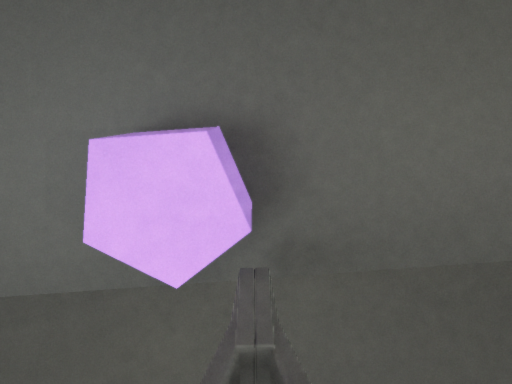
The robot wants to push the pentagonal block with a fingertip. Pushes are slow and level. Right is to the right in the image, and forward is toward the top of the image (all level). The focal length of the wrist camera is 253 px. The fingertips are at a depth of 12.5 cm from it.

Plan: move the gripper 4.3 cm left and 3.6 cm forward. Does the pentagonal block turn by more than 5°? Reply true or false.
true
